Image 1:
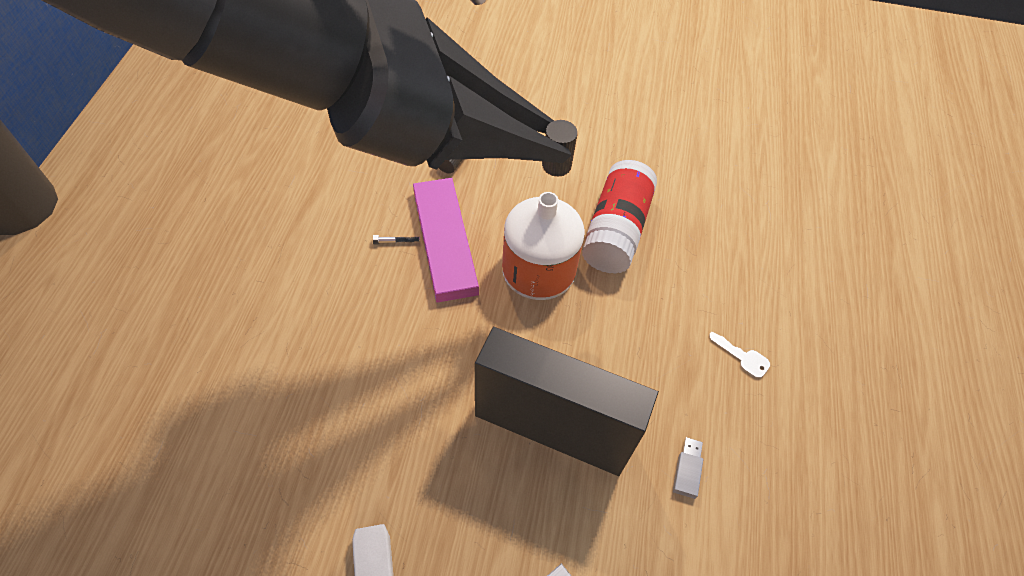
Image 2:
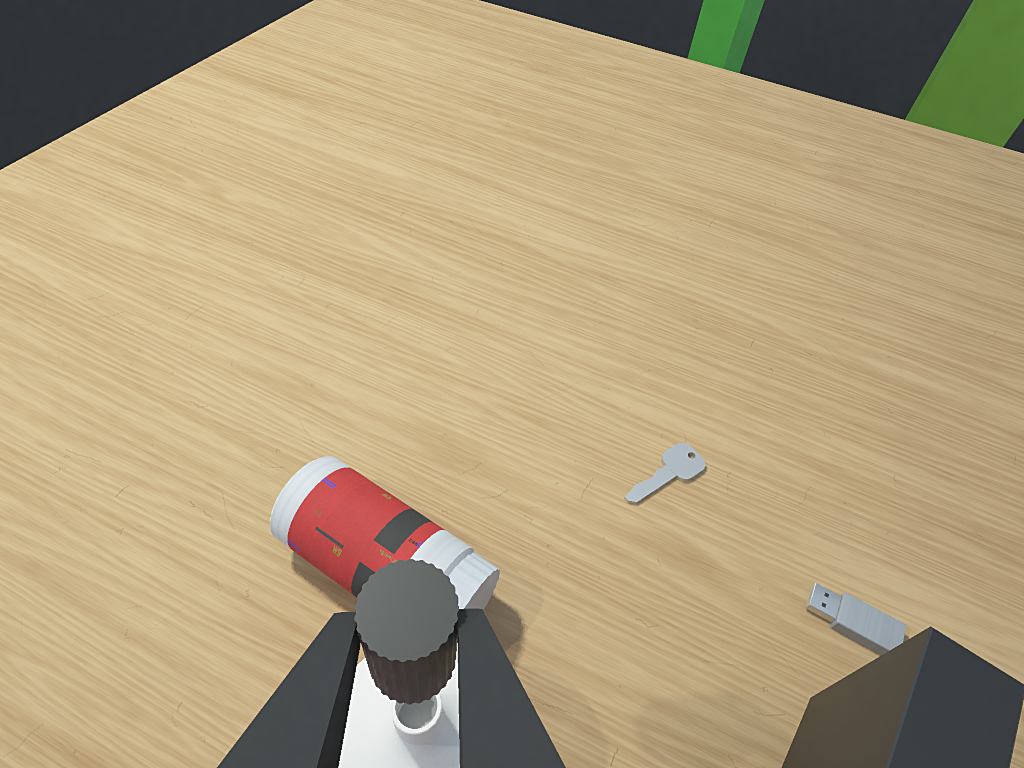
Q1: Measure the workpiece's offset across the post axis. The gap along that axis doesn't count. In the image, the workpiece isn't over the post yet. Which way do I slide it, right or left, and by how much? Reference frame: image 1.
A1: Left, 2 mm
